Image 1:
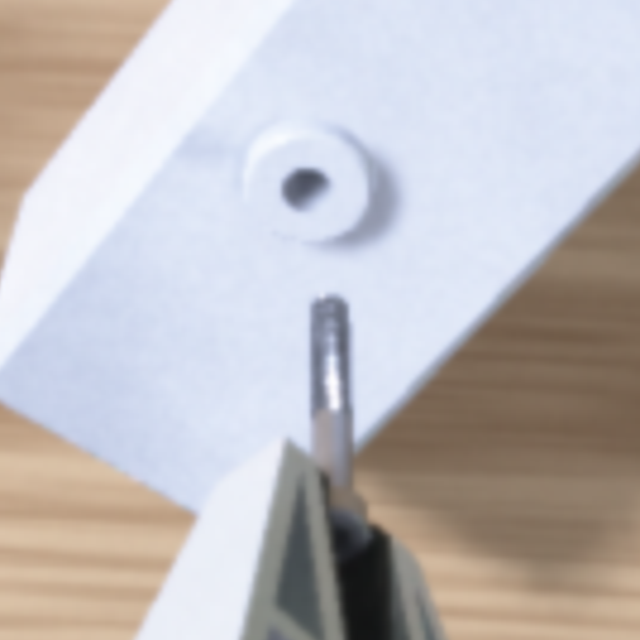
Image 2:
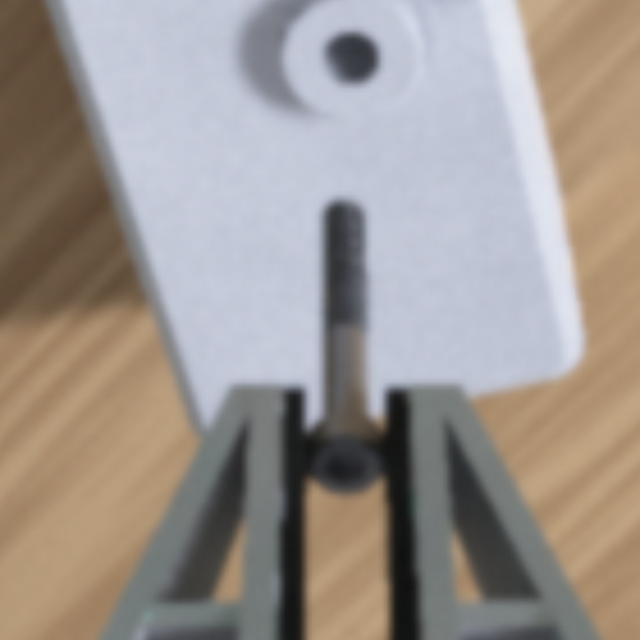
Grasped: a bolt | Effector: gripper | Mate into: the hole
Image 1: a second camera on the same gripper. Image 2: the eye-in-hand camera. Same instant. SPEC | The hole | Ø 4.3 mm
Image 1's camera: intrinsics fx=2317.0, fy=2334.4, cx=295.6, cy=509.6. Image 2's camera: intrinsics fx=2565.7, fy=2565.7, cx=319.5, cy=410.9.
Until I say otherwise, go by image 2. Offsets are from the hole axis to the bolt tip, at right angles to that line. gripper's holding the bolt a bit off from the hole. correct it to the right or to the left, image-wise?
to the right

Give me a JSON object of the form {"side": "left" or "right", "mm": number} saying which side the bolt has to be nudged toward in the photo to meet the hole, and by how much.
{"side": "right", "mm": 0.7}

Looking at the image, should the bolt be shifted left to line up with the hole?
No

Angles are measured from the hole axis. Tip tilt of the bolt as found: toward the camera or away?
As found, the tip is tilted 5° toward the camera.

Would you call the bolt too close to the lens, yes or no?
No

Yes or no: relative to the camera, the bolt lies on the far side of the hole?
Yes

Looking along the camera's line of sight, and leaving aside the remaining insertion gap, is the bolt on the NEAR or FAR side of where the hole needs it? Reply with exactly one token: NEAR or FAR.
FAR
